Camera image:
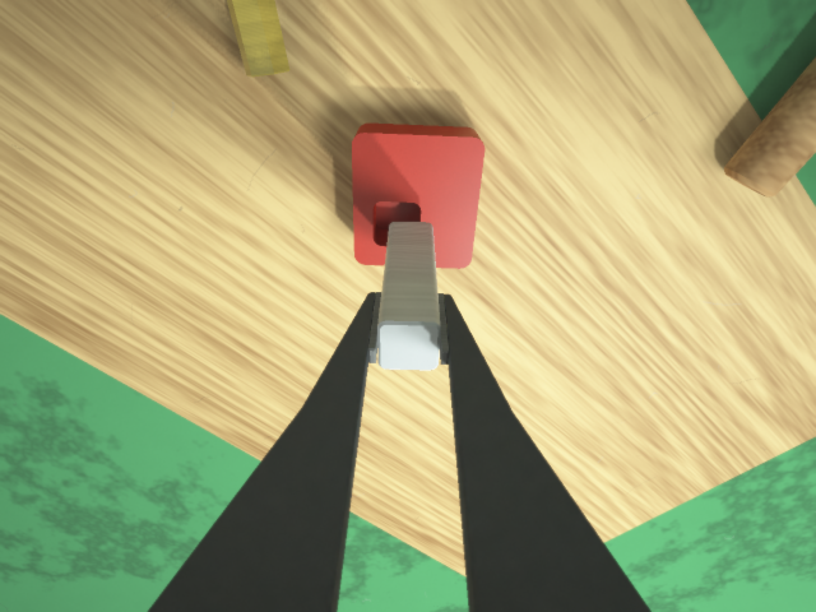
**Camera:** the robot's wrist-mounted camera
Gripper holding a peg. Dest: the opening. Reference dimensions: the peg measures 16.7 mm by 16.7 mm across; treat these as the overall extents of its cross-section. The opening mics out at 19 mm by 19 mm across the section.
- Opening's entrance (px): (396, 225)
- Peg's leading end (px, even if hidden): (410, 241)
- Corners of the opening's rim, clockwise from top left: (373, 201), (421, 202), (419, 247), (373, 245)
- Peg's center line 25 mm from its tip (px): (410, 273)
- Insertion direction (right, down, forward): [0.01, -0.52, 0.86]
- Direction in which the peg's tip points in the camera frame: [0.01, -0.56, 0.83]
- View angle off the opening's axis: 21°
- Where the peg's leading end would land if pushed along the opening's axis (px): (410, 230)
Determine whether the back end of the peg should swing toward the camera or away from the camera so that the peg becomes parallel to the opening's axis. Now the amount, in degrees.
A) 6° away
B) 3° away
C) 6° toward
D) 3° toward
D
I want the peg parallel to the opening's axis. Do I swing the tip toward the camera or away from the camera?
Away
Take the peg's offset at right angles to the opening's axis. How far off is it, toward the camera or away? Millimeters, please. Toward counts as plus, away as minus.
-2.3 mm
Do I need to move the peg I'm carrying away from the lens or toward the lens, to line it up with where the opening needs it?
I need to move it toward the lens.
